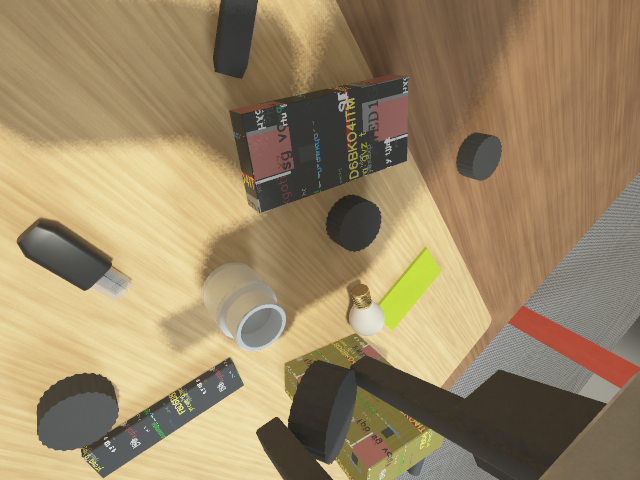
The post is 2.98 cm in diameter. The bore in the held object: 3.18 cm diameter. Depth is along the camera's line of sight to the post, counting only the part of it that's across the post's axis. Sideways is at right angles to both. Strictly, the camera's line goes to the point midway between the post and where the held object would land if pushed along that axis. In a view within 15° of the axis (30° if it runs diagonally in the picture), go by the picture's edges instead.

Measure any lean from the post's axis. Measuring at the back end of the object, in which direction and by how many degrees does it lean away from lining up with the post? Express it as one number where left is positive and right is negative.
-30°
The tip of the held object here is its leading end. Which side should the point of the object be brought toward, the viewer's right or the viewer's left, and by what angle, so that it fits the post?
The viewer's right, 30°
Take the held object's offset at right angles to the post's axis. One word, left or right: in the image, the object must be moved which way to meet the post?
right
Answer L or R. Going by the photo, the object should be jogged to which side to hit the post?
R
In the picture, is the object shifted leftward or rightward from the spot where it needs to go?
It's shifted leftward.
